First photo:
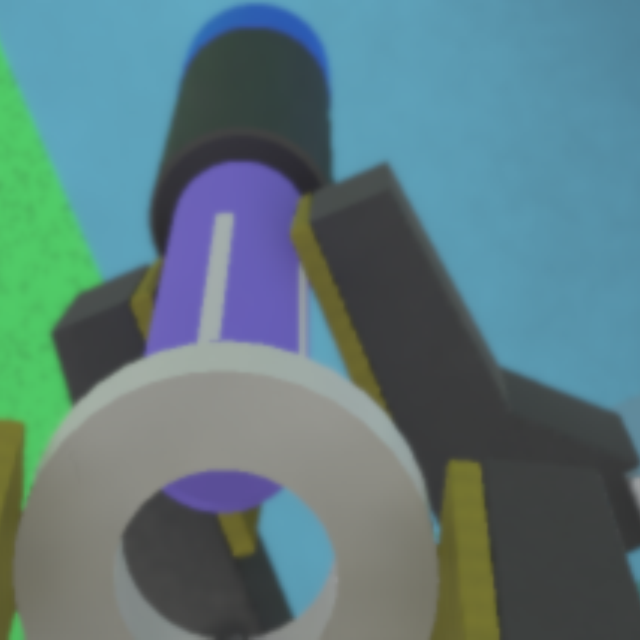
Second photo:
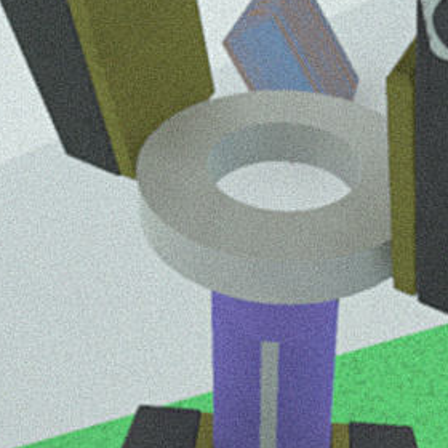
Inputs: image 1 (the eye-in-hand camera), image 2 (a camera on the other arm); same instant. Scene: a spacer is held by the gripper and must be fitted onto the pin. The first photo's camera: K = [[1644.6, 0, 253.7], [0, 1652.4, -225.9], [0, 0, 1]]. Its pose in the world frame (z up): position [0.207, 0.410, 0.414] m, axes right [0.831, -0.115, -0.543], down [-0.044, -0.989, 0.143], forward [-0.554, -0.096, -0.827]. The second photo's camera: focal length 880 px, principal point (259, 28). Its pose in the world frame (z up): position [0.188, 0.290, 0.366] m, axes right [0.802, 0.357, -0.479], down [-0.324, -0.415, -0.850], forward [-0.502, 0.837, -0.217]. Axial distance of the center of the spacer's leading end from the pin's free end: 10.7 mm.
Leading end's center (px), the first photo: (228, 538)
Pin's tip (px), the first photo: (219, 438)
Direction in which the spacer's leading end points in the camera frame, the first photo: [0.03, -0.08, 1.00]
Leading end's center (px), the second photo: (282, 204)
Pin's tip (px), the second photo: (275, 281)
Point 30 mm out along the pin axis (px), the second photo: (281, 6)
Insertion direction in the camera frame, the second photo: [-0.01, 0.89, 0.45]
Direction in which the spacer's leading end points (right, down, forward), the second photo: [-0.02, 0.90, 0.43]
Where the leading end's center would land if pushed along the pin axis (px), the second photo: (280, 292)
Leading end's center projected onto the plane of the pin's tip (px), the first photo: (235, 453)

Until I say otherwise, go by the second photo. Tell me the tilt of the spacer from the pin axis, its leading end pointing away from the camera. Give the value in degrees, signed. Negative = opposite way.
-1

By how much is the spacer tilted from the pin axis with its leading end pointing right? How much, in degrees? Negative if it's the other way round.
-1

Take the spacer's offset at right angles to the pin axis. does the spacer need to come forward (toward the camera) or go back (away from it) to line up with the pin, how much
back, 2 mm

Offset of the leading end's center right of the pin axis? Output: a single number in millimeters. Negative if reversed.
1
